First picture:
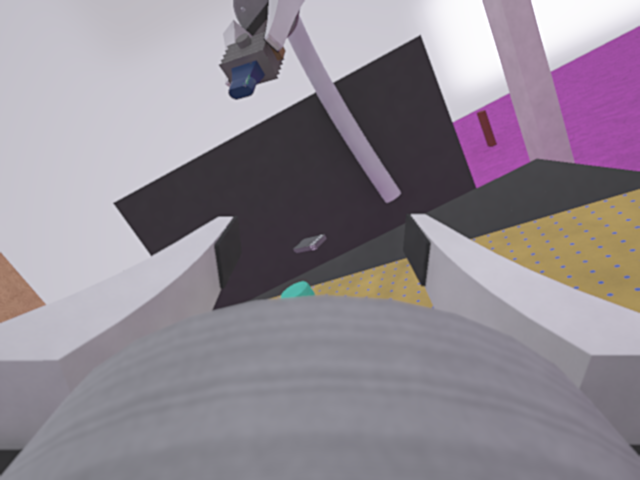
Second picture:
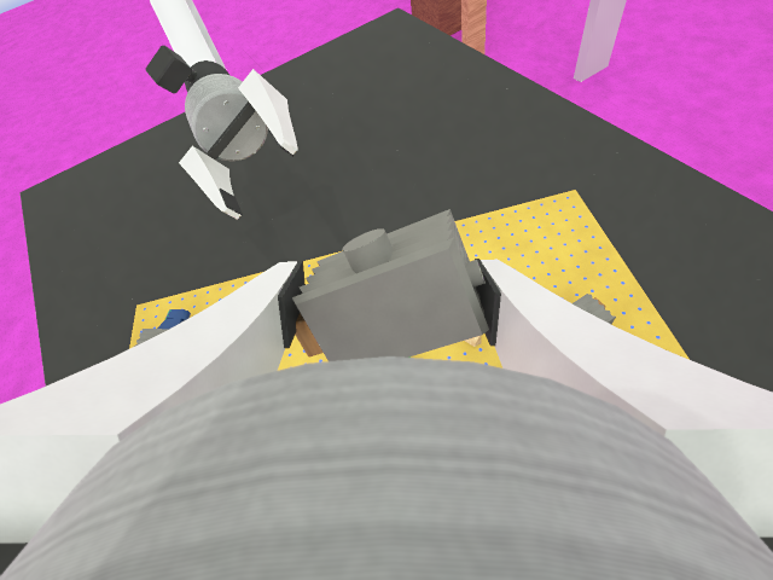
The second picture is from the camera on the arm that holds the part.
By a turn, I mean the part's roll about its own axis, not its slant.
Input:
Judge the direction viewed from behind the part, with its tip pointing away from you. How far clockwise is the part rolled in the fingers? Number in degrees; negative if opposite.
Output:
-23.0
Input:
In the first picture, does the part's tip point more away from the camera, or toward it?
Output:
toward
